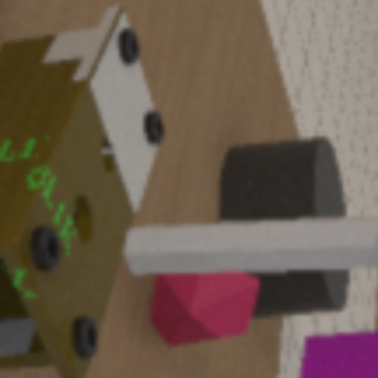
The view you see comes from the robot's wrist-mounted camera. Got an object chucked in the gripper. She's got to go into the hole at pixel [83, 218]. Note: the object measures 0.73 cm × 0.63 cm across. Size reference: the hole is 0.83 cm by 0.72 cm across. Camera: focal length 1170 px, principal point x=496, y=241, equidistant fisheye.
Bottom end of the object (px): x=137, y=250
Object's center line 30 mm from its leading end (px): x=324, y=243
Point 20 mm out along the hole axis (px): x=207, y=206
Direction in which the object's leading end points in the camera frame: [-0.96, 0.03, 0.27]
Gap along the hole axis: 10.6 mm
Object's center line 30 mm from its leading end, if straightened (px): x=339, y=231
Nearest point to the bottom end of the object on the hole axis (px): x=148, y=212
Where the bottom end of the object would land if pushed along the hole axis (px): x=71, y=256

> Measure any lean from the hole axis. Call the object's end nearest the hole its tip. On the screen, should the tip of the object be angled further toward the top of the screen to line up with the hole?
No

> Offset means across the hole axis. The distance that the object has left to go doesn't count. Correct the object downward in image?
No

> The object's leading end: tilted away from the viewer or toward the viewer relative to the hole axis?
Away

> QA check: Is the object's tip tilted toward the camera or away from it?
The tip is tilted 14° away from the camera.

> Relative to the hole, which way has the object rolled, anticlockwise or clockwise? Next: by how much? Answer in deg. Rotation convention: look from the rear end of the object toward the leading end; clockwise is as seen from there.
Unclear from this view: somewhere between 7 deg clockwise and 25 deg anticlockwise. I'd look again from closer, or from another side.

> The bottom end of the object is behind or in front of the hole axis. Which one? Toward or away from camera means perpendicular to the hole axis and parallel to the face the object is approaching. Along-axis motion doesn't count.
In front

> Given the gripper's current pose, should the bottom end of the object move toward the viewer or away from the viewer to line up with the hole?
Away
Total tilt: 14 deg
